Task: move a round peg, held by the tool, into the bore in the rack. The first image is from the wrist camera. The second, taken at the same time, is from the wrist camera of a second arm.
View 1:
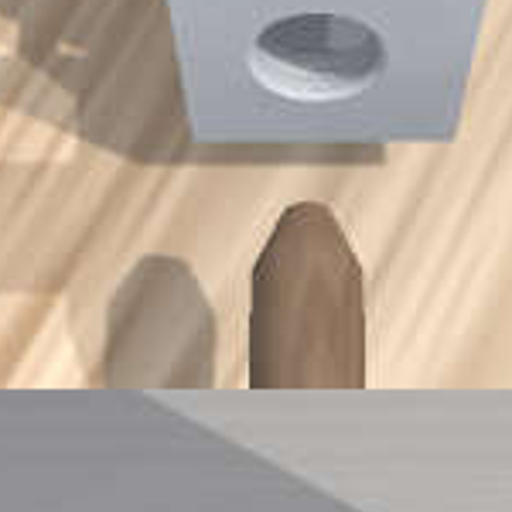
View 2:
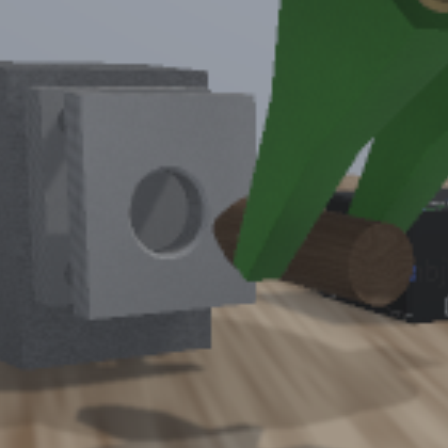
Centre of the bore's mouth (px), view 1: (317, 59)
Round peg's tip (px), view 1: (307, 214)
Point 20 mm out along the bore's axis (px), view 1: (317, 212)
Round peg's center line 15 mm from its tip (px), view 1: (307, 339)
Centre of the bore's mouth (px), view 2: (169, 213)
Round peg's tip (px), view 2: (226, 228)
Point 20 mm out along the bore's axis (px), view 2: (232, 227)
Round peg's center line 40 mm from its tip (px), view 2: (373, 262)
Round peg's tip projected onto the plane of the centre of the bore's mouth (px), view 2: (163, 213)
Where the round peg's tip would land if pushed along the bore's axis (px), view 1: (307, 59)
